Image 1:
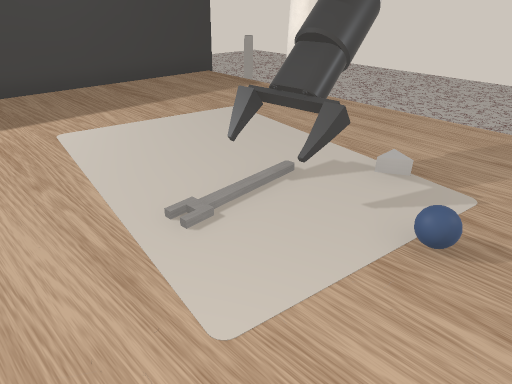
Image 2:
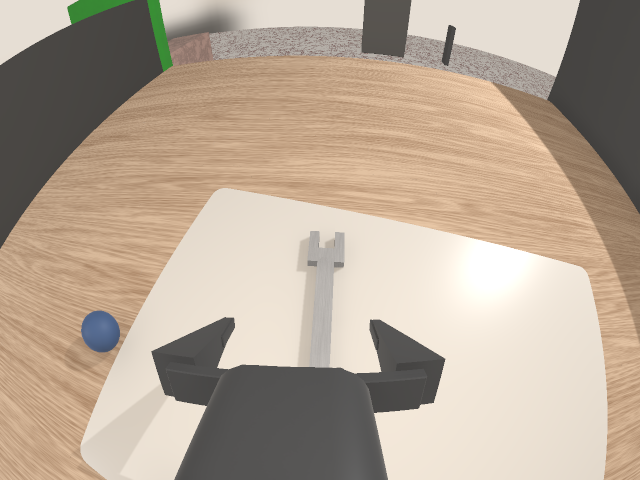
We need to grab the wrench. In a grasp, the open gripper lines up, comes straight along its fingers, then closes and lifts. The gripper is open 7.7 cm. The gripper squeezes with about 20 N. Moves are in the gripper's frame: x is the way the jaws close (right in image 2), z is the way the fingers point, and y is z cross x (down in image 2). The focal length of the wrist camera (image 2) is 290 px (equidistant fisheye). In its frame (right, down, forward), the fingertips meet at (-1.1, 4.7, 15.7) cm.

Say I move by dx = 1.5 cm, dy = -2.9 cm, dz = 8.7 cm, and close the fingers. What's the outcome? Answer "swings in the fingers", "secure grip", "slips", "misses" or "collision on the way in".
secure grip
